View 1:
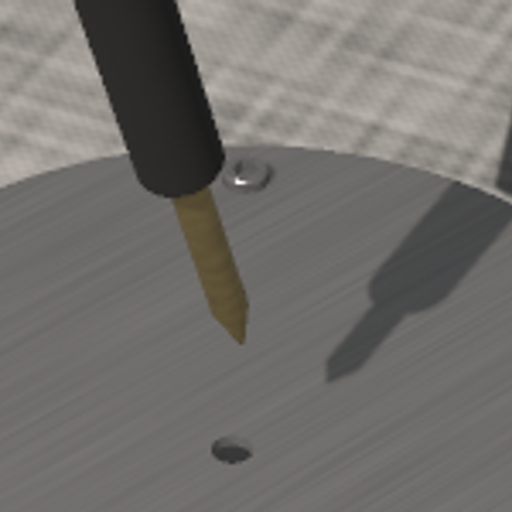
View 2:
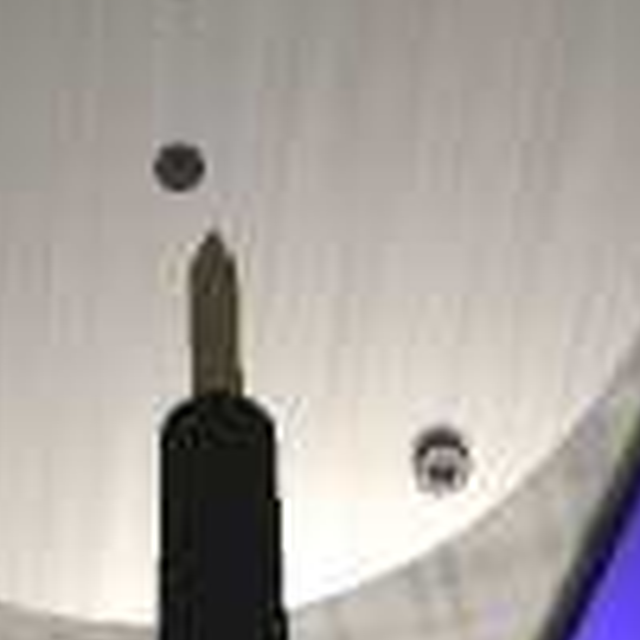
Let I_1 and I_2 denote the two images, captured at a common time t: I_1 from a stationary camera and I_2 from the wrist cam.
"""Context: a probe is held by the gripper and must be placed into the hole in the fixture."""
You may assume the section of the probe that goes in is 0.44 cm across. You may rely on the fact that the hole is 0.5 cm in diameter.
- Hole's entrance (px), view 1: [232, 449]
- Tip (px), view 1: [241, 342]
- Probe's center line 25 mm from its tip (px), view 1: [192, 199]
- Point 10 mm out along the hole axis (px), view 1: [229, 384]
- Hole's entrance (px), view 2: [179, 167]
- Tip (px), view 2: [212, 231]
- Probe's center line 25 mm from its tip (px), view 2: [216, 393]
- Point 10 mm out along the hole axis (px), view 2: [178, 194]
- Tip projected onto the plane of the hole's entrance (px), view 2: [212, 178]
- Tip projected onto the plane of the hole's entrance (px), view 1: [246, 466]
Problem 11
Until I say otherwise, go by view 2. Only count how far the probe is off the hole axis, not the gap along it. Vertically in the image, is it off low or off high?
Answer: Low
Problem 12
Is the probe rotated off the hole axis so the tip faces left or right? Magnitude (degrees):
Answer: 1 degree left
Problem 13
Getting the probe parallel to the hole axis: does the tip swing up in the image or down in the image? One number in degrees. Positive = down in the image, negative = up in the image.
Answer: 16
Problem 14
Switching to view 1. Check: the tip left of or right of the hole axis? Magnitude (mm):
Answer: 2 mm right
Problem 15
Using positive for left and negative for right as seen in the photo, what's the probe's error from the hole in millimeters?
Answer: -2 mm
